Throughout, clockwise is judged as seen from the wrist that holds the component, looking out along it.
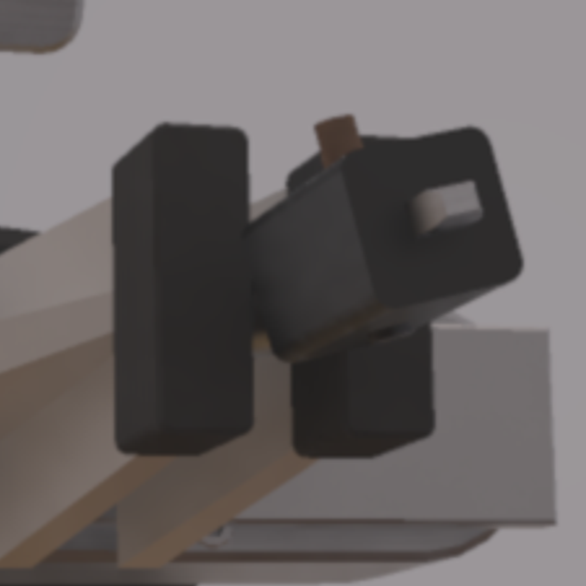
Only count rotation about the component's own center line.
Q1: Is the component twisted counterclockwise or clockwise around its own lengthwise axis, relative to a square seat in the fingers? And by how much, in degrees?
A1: 14 deg clockwise
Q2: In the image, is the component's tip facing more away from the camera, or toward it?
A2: Toward
